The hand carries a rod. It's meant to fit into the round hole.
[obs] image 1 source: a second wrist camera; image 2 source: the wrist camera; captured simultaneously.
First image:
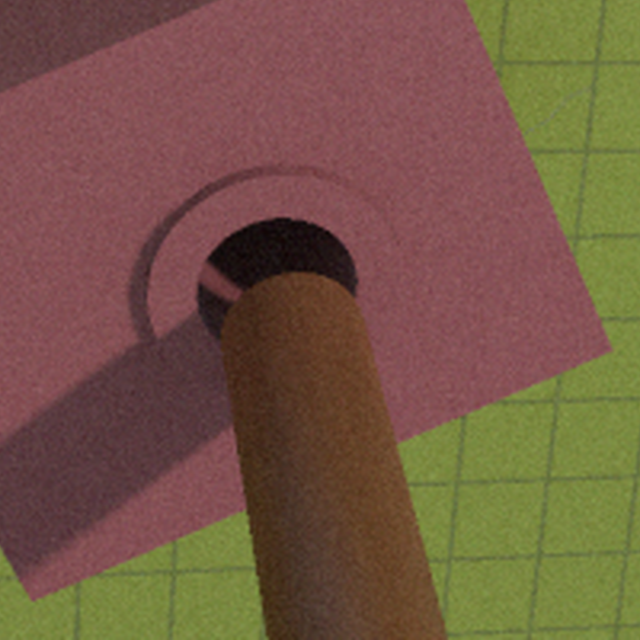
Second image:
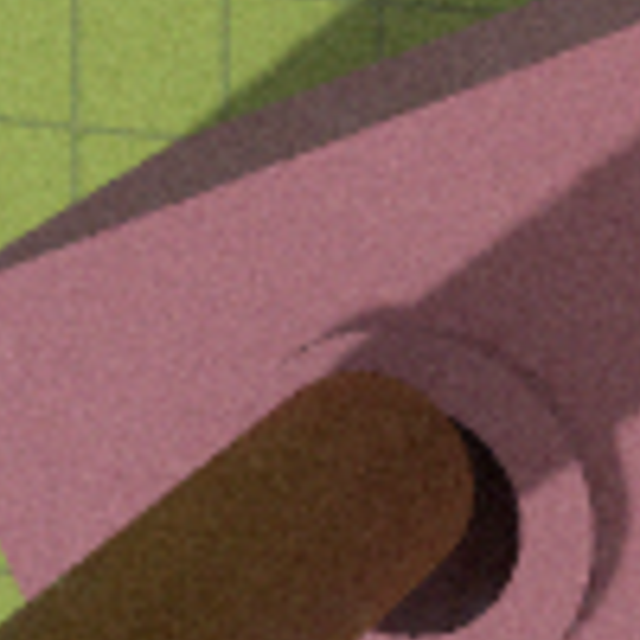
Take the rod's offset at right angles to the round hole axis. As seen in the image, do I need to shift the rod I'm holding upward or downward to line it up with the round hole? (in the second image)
downward
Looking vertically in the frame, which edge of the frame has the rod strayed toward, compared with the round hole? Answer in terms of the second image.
The top edge
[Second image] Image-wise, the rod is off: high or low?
High
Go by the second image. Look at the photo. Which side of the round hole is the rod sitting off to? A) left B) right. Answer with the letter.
A
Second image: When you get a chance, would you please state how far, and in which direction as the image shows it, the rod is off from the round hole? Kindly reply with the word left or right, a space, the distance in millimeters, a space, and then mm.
left 0.9 mm
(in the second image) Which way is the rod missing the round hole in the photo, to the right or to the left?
It's missing it to the left.
